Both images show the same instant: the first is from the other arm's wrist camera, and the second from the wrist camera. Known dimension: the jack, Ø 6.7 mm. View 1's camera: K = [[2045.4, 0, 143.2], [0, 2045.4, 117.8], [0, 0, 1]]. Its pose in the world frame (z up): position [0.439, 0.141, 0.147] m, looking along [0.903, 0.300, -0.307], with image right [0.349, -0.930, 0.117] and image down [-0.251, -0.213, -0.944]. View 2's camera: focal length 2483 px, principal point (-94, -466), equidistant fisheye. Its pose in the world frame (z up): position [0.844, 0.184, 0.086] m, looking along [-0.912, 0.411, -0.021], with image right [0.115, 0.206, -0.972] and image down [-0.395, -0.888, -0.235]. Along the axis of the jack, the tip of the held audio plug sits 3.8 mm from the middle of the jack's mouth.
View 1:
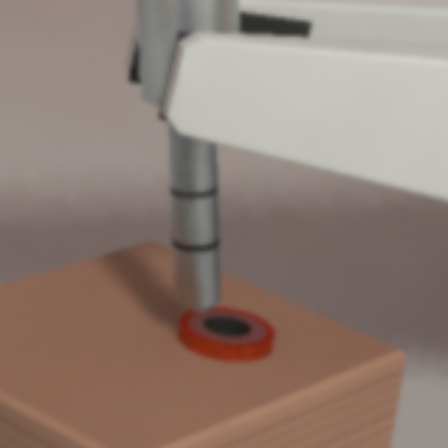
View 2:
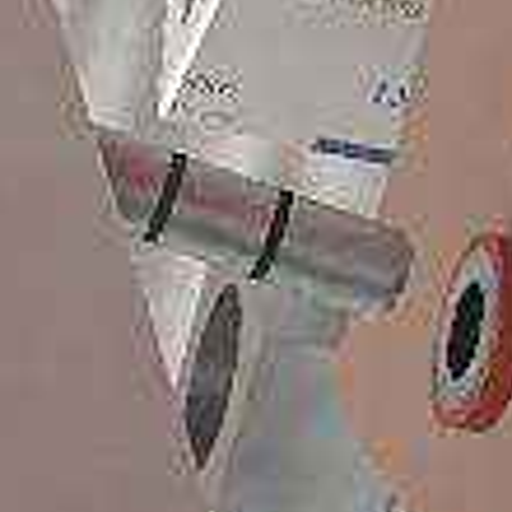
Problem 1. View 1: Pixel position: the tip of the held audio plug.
(198, 305)
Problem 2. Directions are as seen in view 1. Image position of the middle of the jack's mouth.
(227, 326)
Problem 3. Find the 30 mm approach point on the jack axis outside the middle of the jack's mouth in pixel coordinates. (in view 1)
(256, 119)
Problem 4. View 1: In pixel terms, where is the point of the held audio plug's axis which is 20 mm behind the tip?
(193, 165)
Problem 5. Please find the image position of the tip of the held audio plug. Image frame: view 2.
(400, 279)
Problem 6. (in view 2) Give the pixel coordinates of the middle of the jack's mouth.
(466, 329)
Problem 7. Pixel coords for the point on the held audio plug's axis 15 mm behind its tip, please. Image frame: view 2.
(191, 207)
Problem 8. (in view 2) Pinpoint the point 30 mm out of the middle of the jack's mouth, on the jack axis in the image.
(21, 241)
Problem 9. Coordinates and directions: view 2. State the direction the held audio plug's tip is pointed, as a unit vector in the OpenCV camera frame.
[0.94, 0.34, -0.10]
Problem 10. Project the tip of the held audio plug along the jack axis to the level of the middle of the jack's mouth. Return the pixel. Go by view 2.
(453, 288)
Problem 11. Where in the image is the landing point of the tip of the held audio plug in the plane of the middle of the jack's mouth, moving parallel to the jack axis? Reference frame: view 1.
(195, 331)
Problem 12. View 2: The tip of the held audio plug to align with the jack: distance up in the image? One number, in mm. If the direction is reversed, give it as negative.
-3
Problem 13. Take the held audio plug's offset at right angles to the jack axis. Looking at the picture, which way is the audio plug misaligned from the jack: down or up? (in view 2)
Up
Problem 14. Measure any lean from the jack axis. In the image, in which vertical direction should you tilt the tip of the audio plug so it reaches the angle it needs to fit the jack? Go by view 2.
Up
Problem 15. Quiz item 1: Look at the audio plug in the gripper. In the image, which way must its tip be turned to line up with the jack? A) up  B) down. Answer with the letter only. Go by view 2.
A
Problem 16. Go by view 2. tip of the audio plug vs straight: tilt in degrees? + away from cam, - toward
-5°
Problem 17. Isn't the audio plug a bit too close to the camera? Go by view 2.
No
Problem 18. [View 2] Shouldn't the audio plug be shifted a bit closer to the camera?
Yes
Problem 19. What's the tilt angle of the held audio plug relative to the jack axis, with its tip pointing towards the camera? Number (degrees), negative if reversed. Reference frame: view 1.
-1
